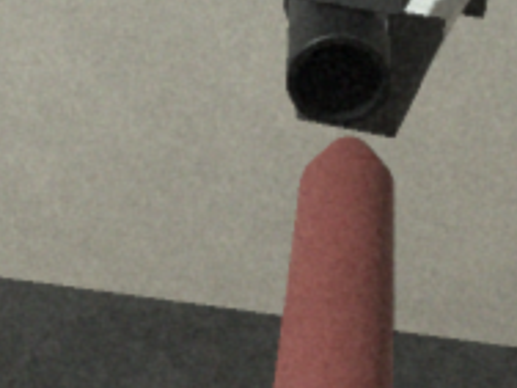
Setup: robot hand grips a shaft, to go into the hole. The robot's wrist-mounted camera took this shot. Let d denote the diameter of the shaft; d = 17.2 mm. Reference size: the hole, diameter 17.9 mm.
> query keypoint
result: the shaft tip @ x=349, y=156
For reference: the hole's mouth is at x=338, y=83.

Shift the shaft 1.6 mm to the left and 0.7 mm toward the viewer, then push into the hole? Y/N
No. Tilt the shaft's back end 3 degrees to the right and 3 degrees away from the viewer, pivoting on its tip. Then make that move, and push it straight in.
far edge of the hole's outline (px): x=340, y=120
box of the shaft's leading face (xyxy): [325, 136, 372, 176]
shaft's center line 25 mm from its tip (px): x=343, y=239
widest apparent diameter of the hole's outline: 88 px
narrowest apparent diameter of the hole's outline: 76 px
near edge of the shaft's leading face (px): x=348, y=136
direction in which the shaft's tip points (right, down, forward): [0.06, -0.68, 0.73]
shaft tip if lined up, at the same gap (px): x=340, y=153
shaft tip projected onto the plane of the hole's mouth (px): x=347, y=85
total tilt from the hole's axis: 4 degrees
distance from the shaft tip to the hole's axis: 1.8 mm
